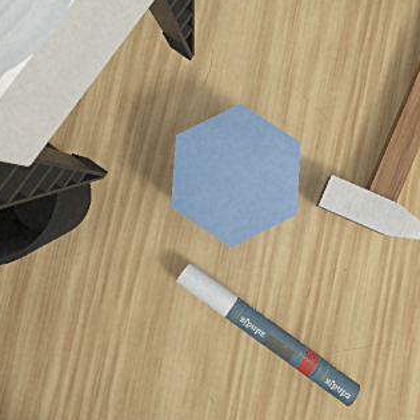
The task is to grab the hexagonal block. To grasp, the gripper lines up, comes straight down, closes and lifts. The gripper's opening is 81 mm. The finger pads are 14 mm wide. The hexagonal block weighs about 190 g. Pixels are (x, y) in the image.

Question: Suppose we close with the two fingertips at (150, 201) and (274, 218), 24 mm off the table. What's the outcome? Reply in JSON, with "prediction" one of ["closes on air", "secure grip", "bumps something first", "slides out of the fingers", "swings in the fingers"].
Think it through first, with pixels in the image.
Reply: Way in: a finger hits the hexagonal block at (273, 226).
Answer: {"prediction": "bumps something first"}
